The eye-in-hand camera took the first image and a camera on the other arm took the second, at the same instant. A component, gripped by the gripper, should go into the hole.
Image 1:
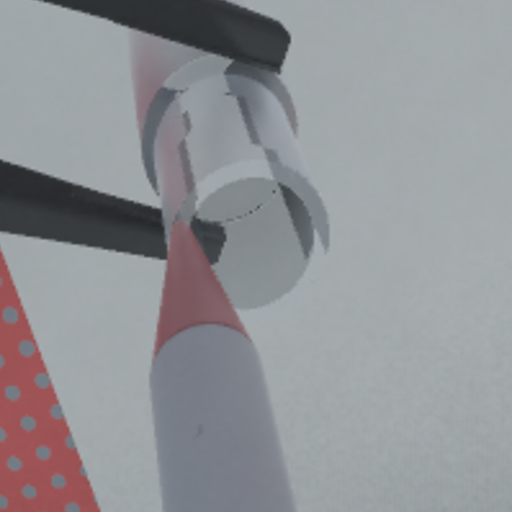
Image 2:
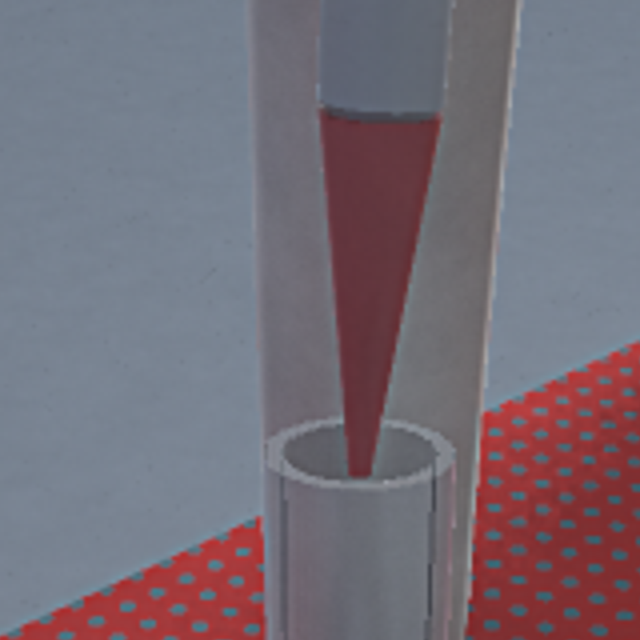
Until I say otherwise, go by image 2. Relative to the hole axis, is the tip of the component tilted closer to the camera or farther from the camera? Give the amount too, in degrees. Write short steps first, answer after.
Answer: Tip at (359, 473)
30 mm back along its center line: (377, 159)
If it were straight, that would be at (364, 160)
The difference has a component of 1.4 px farther from the camera
At about 2.52 px/mm, that's 1.4 / 2.52 = 0.6 mm
Its rear end leans asin(0.6 / 30) = 1° that way, so its tip points closer to the camera
Final answer: Closer, 1 deg

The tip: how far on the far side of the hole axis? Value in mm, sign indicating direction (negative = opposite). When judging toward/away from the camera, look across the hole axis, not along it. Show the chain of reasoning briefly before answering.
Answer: Image 2: tip at (359, 473), hole at (359, 451)
Image 1: tip at (180, 229), hole at (249, 246)
Let g be the gap along the axis, d the offset away from image 2's camera, and s the offset to the right in image 2
s ≈ 0.0 mm
In image 2 it looks -2.1 mm out along the axis: 0.93 g + 0.37 d = -2.1
In image 1 it looks -7.1 mm across the axis (right is positive): 0.8 d - 0.6 s = -7.1
Solving: g = 1.3 mm, d = -8.9 mm
Final answer: -8.9
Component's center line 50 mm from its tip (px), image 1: (220, 463)
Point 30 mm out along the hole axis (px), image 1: (280, 358)
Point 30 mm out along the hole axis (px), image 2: (364, 153)
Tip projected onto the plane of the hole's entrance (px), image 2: (359, 486)
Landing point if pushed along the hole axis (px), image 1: (179, 225)
